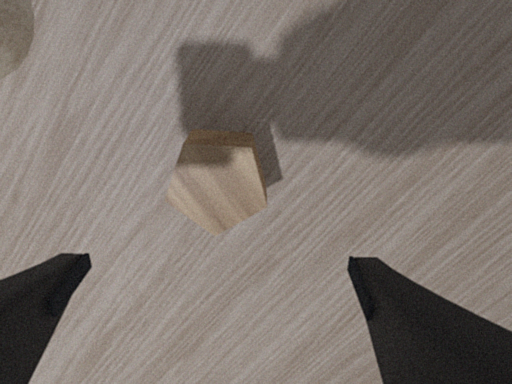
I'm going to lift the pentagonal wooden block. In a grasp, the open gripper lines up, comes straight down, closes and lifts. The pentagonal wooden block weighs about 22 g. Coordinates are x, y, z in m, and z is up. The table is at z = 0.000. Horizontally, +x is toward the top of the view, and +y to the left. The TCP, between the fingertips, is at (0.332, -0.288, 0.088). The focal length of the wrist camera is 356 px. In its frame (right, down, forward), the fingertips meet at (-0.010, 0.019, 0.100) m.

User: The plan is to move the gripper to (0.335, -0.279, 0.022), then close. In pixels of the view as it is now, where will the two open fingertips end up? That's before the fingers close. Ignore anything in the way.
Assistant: (131, 167) and (292, 169)

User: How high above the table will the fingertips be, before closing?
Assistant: 0.022 m

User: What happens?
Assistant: It's held firmly, and lifts cleanly.
